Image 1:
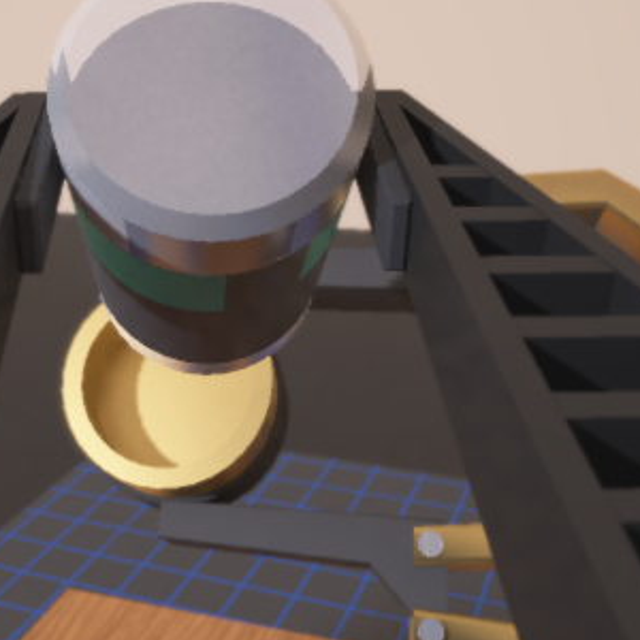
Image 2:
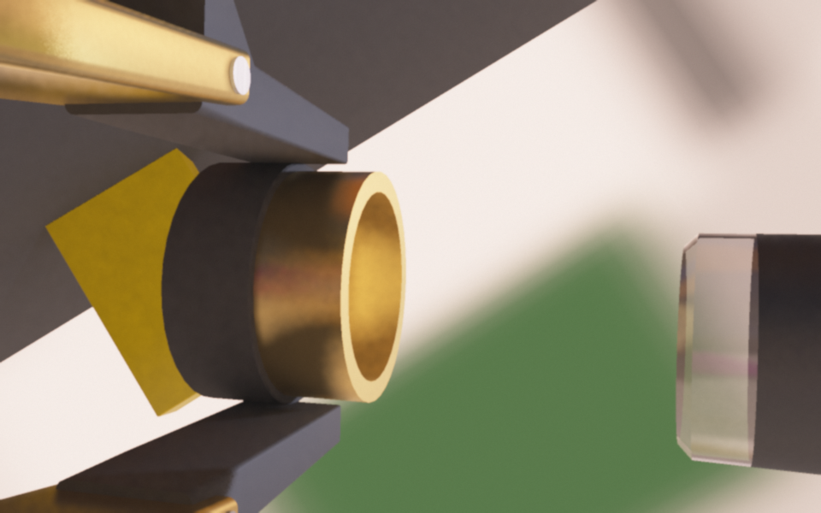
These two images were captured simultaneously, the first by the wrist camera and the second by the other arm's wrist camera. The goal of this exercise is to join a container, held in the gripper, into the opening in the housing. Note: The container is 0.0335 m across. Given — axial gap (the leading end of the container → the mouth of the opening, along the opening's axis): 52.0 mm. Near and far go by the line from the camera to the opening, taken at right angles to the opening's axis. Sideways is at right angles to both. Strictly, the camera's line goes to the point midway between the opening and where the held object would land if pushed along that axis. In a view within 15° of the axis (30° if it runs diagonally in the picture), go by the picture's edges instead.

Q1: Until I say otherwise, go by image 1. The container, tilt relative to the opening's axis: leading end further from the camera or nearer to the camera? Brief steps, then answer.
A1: Leading end at [206, 271]
50 mm back along its center line: [209, 138]
If it were straight, that would be at [148, 133]
The difference has a component of 32.8 px nearer to the camera
At about 7.88 px/mm, that's 32.8 / 7.88 = 4.2 mm
Its rear end leans asin(4.2 / 50) = 5° that way, so its leading end points further from the camera
=> further
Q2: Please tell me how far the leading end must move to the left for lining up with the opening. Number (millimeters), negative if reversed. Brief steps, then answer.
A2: Leading end at [206, 271], opening at [166, 378]
Gap along the axis ≈ 52.0 mm
Pushed straight in, it lands at [240, 352]
Its miss has a component of 77.3 px to the right
Scale that way ≈ 5.01 px/mm
Offset = 77.3 / 5.01 = 15.4 mm
=> 15.4
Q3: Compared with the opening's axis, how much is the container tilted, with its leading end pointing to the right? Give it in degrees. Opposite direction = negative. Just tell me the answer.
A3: -6
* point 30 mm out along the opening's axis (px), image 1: [138, 340]
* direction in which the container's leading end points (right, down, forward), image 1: [0.00, 0.39, 0.92]
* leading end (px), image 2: [681, 344]
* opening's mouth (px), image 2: [378, 286]
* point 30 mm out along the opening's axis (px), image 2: [542, 293]
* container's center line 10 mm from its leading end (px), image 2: [754, 348]
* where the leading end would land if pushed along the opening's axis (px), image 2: [352, 325]
